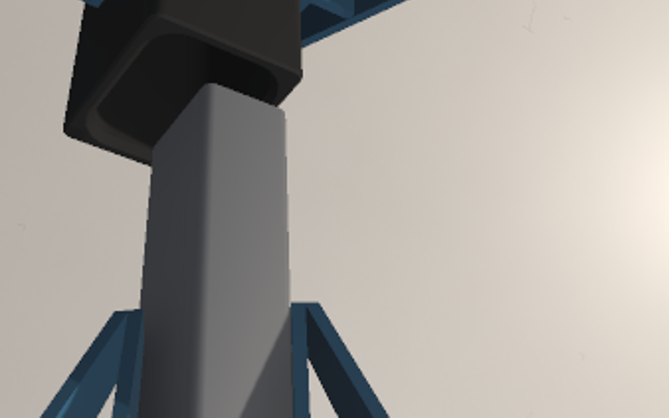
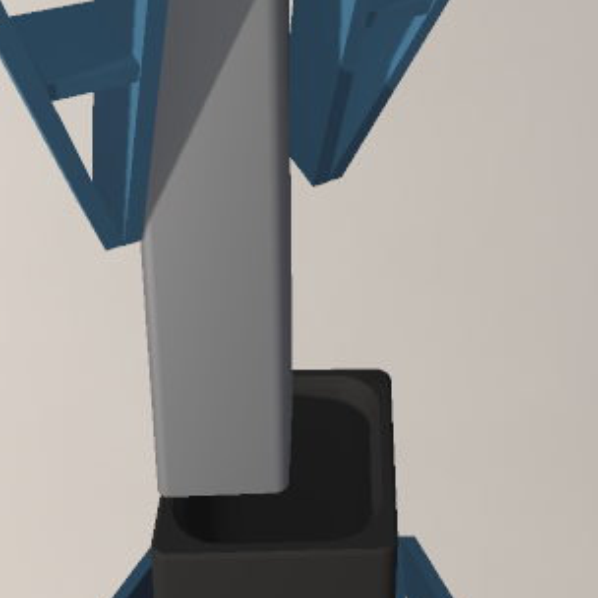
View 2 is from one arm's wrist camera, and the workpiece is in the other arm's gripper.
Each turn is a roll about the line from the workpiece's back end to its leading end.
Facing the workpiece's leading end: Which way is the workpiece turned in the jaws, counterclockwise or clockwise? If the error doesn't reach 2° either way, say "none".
counterclockwise
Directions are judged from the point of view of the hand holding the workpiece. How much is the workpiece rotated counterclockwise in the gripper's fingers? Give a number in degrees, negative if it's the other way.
-31.0
